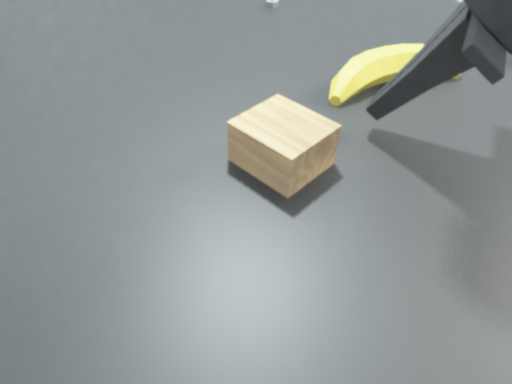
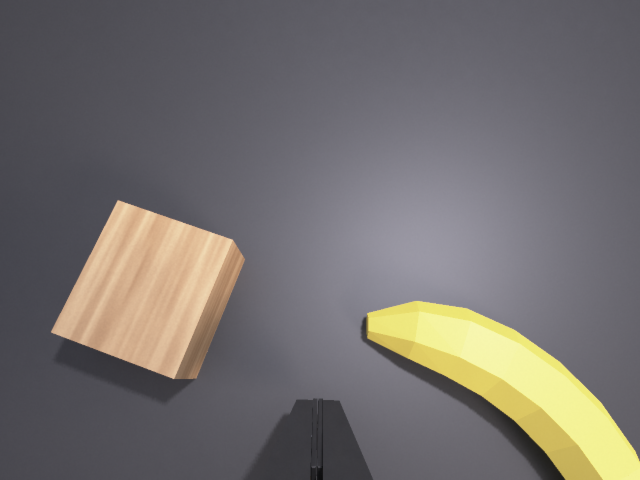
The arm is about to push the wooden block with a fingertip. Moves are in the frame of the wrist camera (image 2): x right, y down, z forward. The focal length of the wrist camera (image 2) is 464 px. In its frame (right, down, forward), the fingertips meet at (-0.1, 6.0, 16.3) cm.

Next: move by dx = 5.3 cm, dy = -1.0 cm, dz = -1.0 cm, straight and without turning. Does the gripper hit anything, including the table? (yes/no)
no
